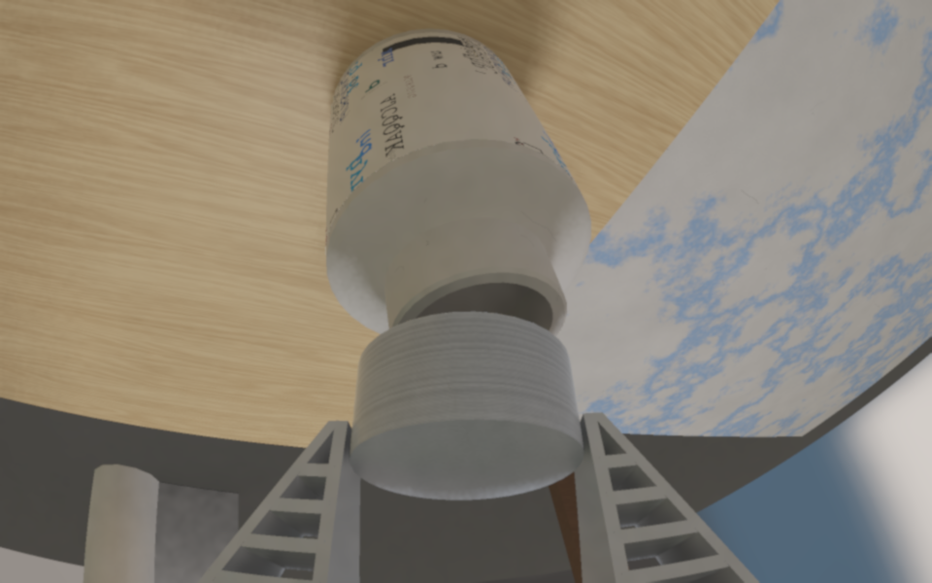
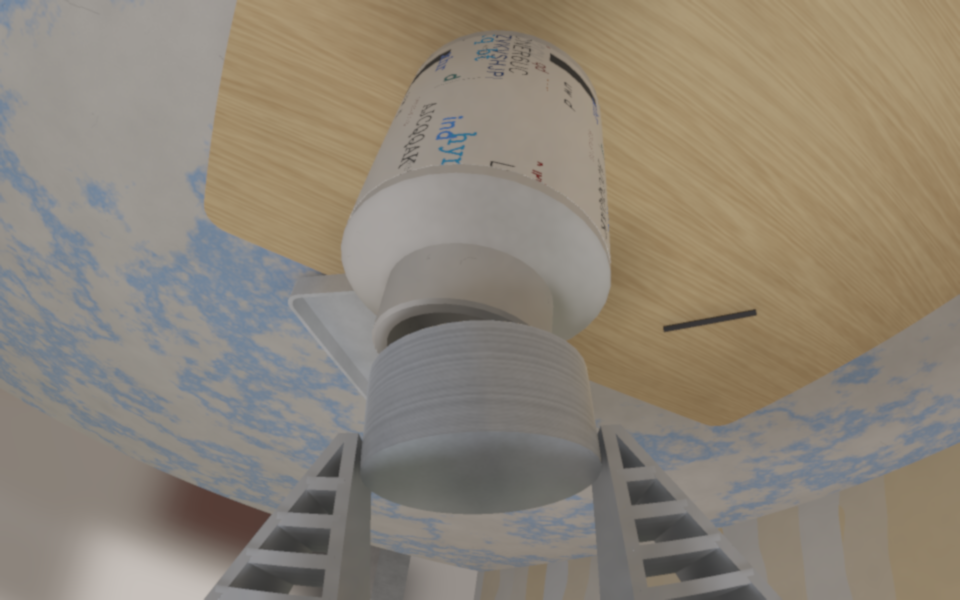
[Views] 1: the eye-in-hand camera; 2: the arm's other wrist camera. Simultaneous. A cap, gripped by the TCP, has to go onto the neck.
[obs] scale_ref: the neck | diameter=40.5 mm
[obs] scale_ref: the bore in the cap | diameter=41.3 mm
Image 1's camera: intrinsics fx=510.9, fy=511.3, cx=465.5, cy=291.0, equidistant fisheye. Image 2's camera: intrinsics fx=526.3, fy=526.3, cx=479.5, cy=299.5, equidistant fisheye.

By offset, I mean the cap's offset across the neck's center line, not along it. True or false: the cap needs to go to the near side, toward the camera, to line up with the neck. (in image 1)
True
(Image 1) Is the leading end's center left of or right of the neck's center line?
left
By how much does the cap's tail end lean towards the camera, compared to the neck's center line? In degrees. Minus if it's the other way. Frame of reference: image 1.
0
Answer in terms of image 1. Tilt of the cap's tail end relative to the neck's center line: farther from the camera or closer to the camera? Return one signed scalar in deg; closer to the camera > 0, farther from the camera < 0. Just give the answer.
0
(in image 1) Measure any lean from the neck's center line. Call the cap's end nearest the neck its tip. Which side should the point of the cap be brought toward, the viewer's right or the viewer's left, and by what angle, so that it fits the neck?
The viewer's left, 9°
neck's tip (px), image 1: x=481, y=333
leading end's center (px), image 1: x=464, y=374
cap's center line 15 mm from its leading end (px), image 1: x=466, y=438
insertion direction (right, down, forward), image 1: [-0.19, -0.74, 0.64]
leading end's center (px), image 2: x=478, y=385
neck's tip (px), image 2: x=459, y=357
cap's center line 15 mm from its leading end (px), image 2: x=480, y=450
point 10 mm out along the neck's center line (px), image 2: x=451, y=396
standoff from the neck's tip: 8 mm
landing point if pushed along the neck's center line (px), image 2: x=483, y=352
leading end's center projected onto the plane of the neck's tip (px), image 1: x=457, y=344
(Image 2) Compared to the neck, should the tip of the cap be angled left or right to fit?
Right.
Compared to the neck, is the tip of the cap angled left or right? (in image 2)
Left.
